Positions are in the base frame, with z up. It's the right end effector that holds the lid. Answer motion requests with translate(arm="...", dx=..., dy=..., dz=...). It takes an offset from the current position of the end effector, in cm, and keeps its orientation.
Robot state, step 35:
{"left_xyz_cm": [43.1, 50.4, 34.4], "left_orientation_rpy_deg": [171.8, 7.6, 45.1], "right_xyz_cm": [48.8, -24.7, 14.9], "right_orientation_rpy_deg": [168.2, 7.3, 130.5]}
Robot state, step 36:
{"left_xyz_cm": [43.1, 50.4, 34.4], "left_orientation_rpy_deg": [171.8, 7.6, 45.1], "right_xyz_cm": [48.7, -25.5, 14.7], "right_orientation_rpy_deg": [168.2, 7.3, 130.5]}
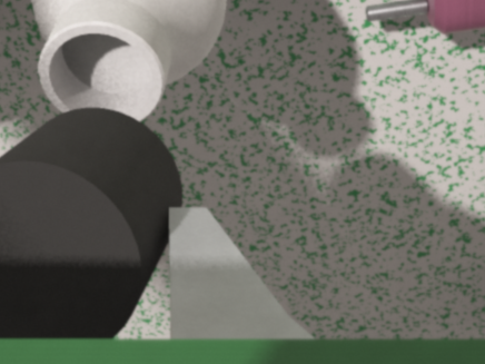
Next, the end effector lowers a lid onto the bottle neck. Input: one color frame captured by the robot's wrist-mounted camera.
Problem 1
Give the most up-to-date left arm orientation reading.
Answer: [171.8, 7.6, 45.1]

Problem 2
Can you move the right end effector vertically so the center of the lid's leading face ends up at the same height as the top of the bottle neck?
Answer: translate(arm="right", dx=0.0, dy=0.0, dz=-2.0)
